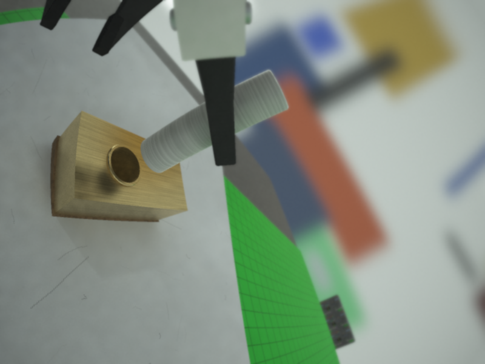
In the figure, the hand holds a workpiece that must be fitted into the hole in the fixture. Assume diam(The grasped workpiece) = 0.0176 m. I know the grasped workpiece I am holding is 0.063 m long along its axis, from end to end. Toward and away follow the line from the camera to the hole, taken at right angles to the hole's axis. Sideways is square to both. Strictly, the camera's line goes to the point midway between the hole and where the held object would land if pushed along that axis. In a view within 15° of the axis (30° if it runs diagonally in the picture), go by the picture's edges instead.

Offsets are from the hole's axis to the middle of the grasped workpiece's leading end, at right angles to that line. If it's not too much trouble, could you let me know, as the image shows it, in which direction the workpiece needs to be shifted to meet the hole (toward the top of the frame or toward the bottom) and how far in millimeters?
Toward the top of the frame, 3 mm
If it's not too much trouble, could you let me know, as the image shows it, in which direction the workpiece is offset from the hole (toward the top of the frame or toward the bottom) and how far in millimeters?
Toward the bottom of the frame, 3 mm
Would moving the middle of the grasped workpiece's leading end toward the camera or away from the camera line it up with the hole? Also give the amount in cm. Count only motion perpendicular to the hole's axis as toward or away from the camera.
Toward, 0.1 cm
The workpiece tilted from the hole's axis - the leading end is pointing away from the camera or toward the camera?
Toward
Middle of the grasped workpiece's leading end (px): (153, 155)
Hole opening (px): (126, 164)
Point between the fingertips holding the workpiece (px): (224, 132)
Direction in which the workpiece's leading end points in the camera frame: [-0.89, 0.38, 0.26]
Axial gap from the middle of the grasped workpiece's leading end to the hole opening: 1.8 cm
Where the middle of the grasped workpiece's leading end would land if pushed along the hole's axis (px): (130, 169)
